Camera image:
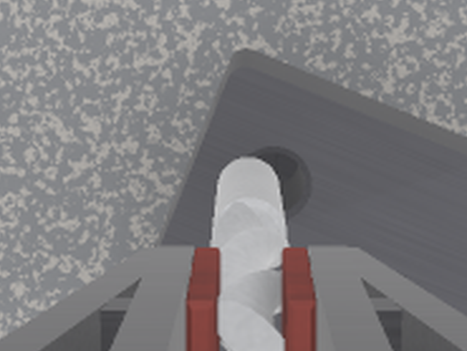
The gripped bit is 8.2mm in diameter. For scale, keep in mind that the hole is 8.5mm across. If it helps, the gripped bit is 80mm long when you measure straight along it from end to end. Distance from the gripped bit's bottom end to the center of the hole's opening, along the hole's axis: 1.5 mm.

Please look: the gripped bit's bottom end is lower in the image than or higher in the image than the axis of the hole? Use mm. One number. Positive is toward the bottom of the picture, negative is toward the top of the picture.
0.0
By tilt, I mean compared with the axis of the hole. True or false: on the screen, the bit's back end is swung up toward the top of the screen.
True
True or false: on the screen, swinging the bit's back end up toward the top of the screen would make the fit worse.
True
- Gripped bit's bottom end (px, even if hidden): (248, 186)
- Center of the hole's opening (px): (273, 184)
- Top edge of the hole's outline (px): (273, 153)
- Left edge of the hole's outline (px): (241, 184)
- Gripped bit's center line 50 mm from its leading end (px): (250, 261)
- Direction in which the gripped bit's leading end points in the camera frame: [-0.01, -0.17, 0.99]
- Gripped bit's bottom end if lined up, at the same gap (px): (273, 186)
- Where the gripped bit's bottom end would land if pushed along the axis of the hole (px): (248, 184)
